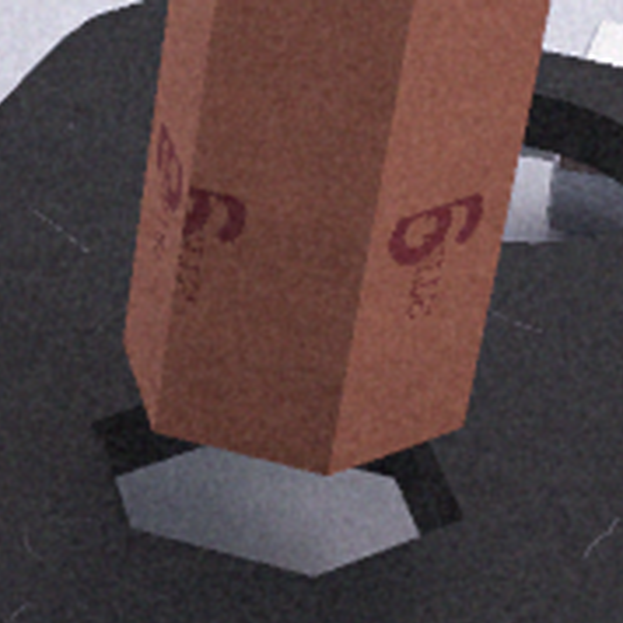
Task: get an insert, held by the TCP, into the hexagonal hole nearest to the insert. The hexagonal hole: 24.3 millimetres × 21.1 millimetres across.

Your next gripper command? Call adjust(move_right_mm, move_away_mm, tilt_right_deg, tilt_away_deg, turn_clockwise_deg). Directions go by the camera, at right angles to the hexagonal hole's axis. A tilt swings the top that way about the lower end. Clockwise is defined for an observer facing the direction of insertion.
adjust(-0.2, -0.2, 0, 0, 0)
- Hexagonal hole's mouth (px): x=273, y=470
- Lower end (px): x=290, y=383
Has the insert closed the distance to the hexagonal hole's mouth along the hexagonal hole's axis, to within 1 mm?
No
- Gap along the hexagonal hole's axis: 7 mm
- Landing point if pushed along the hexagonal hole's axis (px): x=275, y=469
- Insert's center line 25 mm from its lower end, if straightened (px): x=349, y=30
